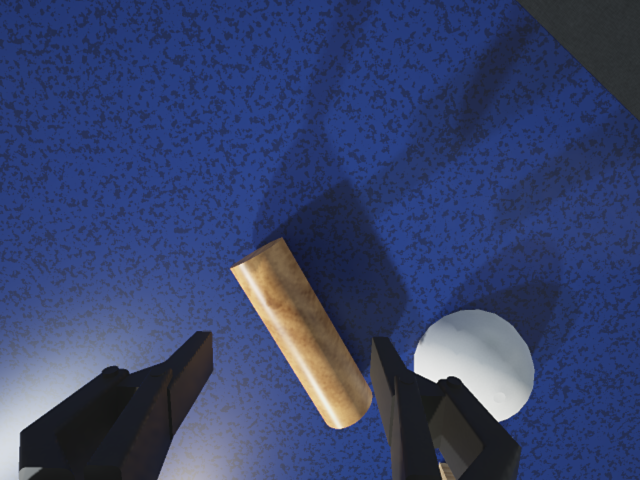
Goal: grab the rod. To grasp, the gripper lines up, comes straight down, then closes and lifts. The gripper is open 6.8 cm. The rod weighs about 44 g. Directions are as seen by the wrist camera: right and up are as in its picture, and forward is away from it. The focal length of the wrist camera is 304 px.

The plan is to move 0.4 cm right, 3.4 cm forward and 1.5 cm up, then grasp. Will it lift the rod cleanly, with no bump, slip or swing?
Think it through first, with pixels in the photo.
Open fingertips: [241, 301] and [367, 305]
Their height above the table: 1.2 cm
Way in: clear.
The fingers overlap it by 1.8 cm from their tips.
Width at the pads: 4.2 cm
Once gripped, the pads press on it about 5° from head-on.
Weight: about 44 g
Center of mass: [304, 332], 1.7 cm horizontally from the middle of where it's gripped
The pads can hold that.
Answer: Yes
